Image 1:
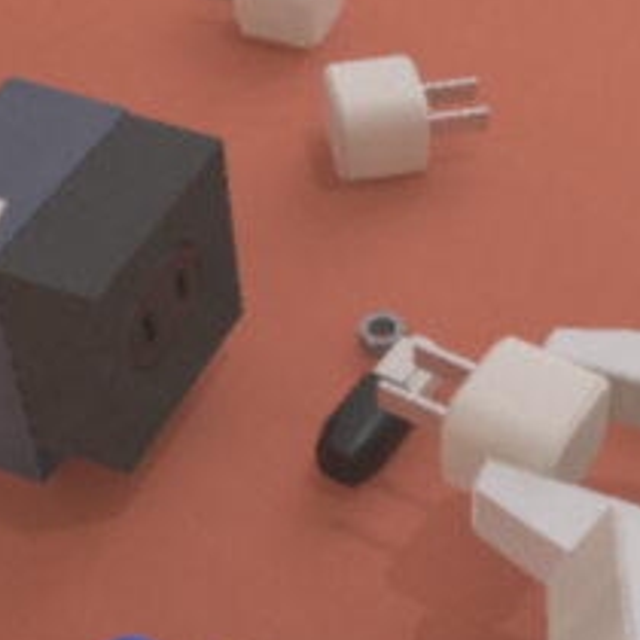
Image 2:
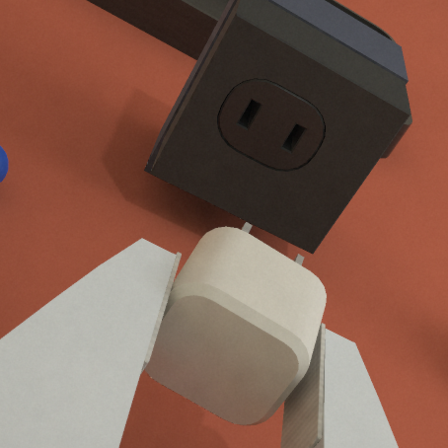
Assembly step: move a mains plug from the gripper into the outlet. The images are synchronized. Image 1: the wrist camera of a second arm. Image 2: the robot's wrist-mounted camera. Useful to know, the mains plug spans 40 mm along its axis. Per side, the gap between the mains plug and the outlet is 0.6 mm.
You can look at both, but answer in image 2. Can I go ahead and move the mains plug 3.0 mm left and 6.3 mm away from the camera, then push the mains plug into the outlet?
No. That move goes the wrong way. Swing the mains plug's back end 8° right and 3° away from the camera, pivoting on its tip. Move the mains plug 3.0 mm left and 6.3 mm towards the camera. Then guide it straight in.
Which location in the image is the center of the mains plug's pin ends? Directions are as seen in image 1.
(396, 371)
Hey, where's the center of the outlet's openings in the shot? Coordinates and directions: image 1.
(166, 307)
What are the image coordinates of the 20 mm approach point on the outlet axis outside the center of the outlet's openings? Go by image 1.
(258, 334)
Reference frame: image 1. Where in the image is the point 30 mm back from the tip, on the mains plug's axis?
(532, 433)
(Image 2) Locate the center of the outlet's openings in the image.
(271, 126)
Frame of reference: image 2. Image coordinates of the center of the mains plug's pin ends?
(268, 249)
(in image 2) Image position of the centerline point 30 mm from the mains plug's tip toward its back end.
(233, 329)
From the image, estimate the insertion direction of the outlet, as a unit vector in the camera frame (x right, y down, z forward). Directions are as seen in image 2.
[-0.02, -0.55, 0.83]
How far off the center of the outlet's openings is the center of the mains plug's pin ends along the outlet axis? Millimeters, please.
46.7 mm
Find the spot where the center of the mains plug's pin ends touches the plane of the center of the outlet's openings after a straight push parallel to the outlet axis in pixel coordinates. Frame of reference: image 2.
(280, 150)
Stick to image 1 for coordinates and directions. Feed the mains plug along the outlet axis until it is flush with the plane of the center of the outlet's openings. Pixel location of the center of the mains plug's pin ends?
(181, 307)
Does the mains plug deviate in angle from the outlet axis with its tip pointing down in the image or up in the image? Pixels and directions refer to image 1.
up
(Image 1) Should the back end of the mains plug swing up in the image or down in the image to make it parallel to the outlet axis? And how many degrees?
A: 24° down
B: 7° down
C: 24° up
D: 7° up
D
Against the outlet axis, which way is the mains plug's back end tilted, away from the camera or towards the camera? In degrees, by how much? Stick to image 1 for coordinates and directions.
towards, 6°
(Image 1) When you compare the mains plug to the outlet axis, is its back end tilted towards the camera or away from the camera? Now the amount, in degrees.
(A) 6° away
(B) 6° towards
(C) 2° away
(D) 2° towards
B
